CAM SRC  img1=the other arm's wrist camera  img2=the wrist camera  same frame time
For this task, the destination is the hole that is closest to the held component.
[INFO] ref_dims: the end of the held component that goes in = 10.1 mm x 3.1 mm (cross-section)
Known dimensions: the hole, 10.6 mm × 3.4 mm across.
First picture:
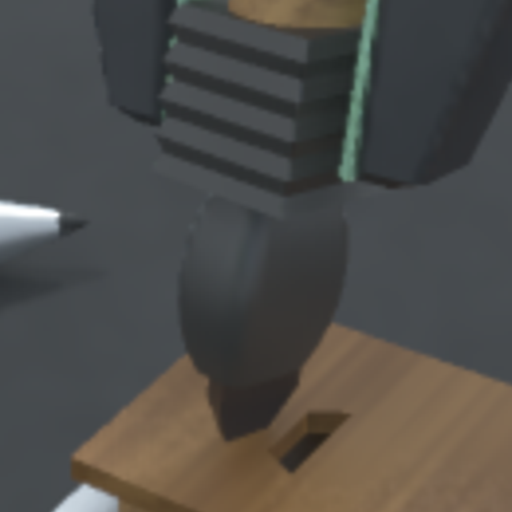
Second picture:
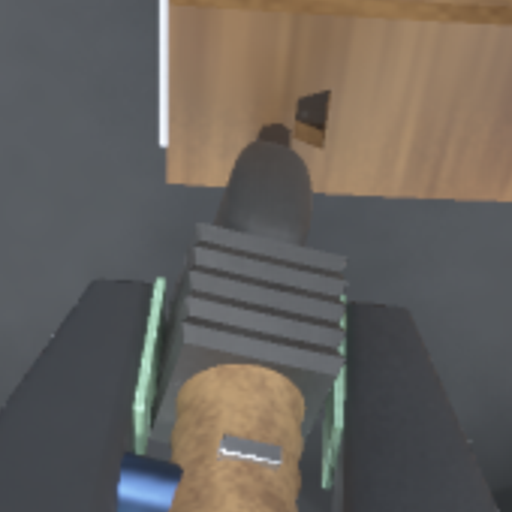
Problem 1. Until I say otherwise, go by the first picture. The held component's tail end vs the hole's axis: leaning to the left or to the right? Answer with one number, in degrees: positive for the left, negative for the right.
-5
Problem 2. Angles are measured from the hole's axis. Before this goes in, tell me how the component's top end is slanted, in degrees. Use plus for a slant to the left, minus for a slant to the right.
-5°
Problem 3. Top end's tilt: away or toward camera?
away
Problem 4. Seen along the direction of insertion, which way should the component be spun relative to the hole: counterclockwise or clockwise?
It should be spun counterclockwise.
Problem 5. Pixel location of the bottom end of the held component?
[240, 431]
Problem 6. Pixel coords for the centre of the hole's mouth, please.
[305, 437]
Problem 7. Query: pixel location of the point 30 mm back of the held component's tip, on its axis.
[289, 95]
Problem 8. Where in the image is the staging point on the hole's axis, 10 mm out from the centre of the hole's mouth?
[312, 343]
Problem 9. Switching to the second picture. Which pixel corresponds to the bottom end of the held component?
[265, 139]
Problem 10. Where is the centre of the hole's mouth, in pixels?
[311, 119]
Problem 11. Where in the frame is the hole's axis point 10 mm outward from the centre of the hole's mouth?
[309, 197]
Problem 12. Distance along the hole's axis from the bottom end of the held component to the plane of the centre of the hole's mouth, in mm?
1 mm
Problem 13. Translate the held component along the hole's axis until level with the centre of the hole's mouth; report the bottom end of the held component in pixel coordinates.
[266, 134]
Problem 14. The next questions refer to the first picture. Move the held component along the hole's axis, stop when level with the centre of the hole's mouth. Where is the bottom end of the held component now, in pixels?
[240, 437]
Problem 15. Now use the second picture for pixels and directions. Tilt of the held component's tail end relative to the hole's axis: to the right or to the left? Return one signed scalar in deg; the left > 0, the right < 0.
+1
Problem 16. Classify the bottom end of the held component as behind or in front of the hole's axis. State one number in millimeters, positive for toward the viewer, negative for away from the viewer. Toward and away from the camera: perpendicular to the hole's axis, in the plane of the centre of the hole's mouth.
-3
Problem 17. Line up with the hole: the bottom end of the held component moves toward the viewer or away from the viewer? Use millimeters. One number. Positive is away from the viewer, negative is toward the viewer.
-3
